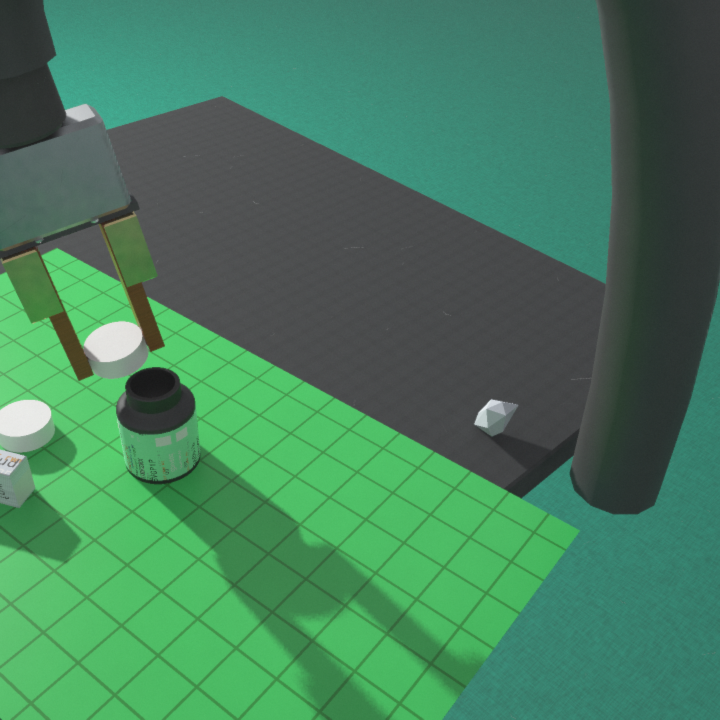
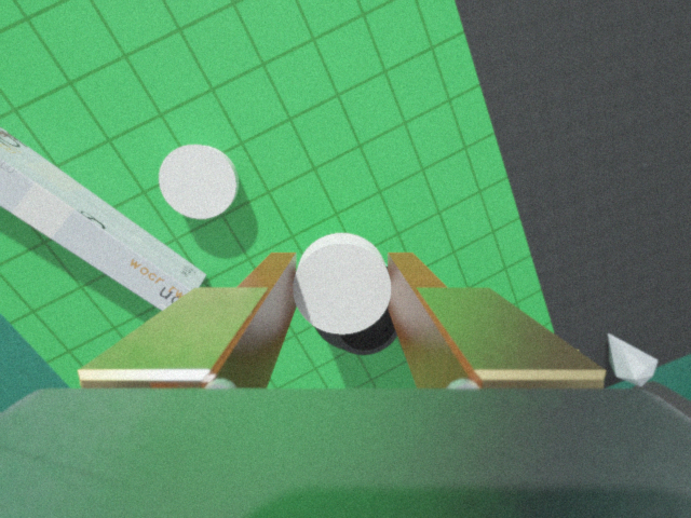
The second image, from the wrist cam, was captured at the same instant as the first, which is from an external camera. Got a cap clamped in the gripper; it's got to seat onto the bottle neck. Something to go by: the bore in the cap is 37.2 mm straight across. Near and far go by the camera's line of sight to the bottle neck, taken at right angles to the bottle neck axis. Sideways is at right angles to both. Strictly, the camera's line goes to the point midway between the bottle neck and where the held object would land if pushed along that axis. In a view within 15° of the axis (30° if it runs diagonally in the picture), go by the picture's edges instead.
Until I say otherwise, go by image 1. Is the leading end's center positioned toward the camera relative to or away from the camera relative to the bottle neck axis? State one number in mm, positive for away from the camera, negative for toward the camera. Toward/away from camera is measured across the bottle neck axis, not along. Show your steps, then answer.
Image 1: leading end at (119, 358), bottle neck at (152, 383)
Image 2: leading end at (341, 276), bottle neck at (368, 323)
Let g be the gap along the axis, d the offset away from image 1's camera, and s the offset to the right in image 1
s ≈ -18.8 mm
In image 1 it looks 20.1 mm out along the axis: 0.77 g + 0.63 d + 0.01 s = 20.1
In image 2 it looks -23.7 mm out along the axis: 0.51 g - 0.69 d + 0.51 s = -23.7
Solving: g = 6.0 mm, d = 24.9 mm
Final answer: 24.9

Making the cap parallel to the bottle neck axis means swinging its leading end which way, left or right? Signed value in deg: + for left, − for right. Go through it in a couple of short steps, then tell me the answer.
Leading end at (119, 358)
10 mm back along its center line: (115, 347)
If it were straight, that would be at (118, 346)
The difference has a component of 2.5 px left
At about 1.53 px/mm, that's 2.5 / 1.53 = 1.6 mm
Its tail end leans asin(1.6 / 10) = 9° that way, so its leading end points right
Final answer: 9

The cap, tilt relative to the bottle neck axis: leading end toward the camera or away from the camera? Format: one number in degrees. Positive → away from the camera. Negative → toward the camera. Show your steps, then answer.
Leading end at (119, 358)
10 mm back along its center line: (115, 347)
If it were straight, that would be at (118, 346)
The difference has a component of 0.5 px toward the camera
At about 0.88 px/mm, that's 0.5 / 0.88 = 0.6 mm
Its tail end leans asin(0.6 / 10) = 3° that way, so its leading end points away from the camera
Final answer: 3
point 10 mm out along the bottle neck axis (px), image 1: (151, 371)
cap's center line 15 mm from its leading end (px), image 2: (341, 289)
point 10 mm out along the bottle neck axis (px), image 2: (373, 333)
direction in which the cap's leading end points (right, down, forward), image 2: [0.00, -0.31, 0.95]
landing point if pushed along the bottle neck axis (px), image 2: (339, 271)
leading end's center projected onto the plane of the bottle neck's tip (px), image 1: (121, 365)
